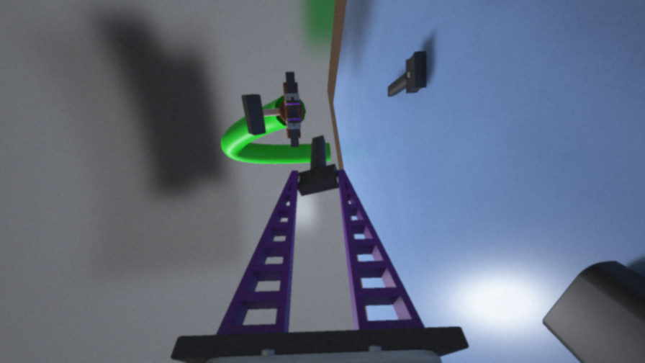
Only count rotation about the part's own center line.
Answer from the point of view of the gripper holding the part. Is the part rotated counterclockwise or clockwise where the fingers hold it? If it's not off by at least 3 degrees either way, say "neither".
Counterclockwise
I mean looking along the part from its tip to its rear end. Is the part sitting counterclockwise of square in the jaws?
No
